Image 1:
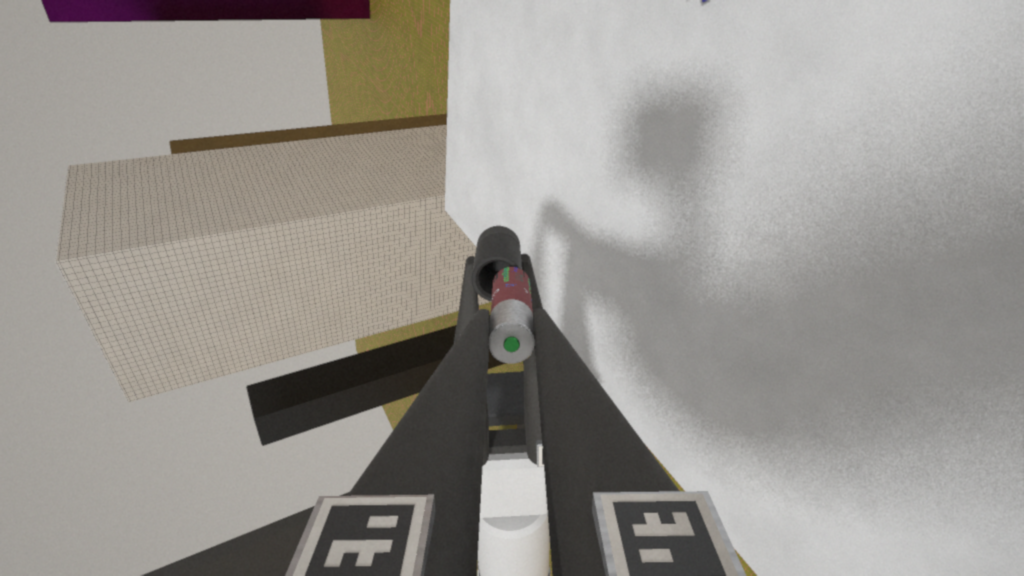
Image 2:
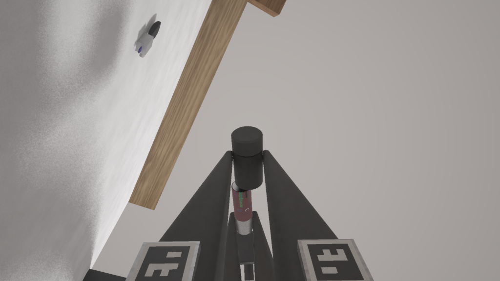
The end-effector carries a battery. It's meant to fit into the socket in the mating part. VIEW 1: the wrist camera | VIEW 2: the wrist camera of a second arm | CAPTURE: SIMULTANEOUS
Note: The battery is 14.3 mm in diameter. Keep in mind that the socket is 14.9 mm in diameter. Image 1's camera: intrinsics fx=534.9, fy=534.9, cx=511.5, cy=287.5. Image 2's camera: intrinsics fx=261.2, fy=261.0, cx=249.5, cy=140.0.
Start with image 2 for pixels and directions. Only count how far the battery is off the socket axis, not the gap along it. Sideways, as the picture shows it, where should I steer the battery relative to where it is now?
Further right
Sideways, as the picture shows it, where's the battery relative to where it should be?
Too far left
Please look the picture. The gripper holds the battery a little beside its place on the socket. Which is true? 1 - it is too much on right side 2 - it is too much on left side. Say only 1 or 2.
2
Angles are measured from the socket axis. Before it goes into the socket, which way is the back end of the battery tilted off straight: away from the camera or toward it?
The back end is tilted 3° away from the camera.
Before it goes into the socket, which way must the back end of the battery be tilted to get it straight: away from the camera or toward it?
The back end must be tilted 3° toward the camera.
